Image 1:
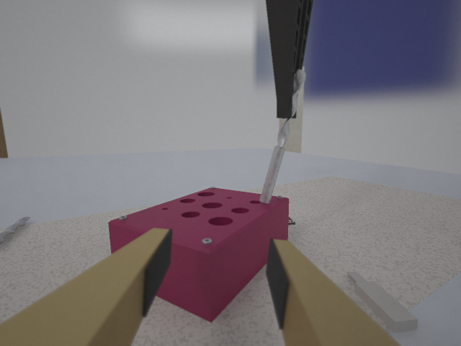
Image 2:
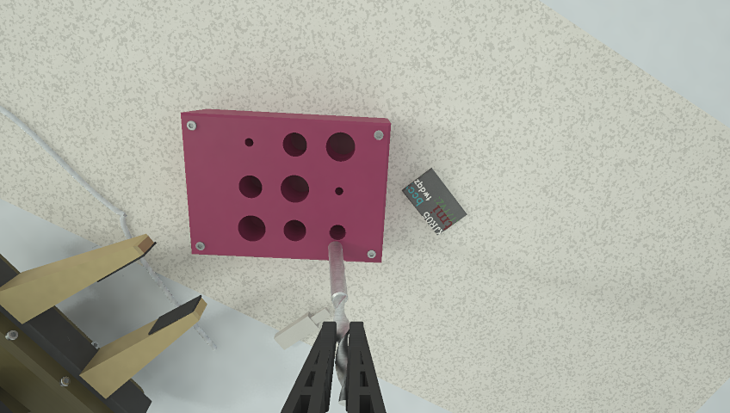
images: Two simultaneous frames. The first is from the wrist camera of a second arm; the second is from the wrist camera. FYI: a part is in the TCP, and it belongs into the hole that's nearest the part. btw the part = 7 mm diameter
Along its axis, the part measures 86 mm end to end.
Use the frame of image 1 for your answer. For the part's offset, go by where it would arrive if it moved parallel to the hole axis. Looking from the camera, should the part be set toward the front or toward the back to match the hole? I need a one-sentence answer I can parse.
It should be set toward the back.
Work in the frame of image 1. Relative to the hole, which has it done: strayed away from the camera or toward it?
toward
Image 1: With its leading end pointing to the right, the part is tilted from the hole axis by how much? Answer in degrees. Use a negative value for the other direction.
-14.6
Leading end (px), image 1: [264, 202]
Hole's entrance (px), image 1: [255, 202]
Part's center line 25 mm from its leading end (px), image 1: [274, 166]
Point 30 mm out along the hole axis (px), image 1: [255, 158]
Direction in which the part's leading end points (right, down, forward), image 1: [-0.24, 0.95, 0.18]
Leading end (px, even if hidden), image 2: [335, 246]
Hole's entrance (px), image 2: [337, 232]
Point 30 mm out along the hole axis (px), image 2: [333, 257]
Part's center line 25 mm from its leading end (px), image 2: [337, 278]
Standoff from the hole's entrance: 1 mm
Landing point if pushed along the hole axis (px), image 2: [335, 245]
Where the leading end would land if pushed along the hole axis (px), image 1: [264, 203]
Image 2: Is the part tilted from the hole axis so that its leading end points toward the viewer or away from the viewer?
Toward
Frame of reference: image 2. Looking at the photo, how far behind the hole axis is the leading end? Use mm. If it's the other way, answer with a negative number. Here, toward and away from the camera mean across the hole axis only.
7
